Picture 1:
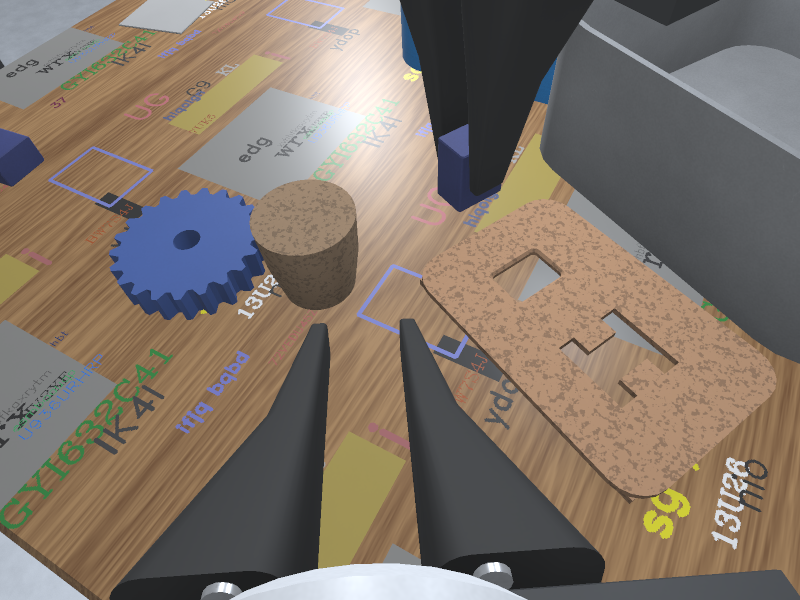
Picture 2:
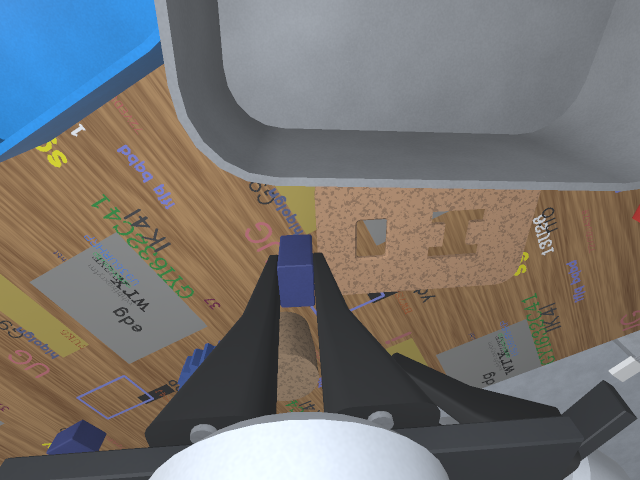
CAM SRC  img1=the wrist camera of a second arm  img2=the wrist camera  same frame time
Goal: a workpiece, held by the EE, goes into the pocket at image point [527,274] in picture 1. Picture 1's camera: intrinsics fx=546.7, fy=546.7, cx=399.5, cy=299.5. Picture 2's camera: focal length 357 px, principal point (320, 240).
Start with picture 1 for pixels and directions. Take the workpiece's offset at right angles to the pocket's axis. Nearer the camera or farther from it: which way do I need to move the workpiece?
Nearer the camera.
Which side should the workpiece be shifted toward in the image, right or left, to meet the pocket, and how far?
Right, 26 mm
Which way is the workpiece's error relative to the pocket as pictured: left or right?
Left
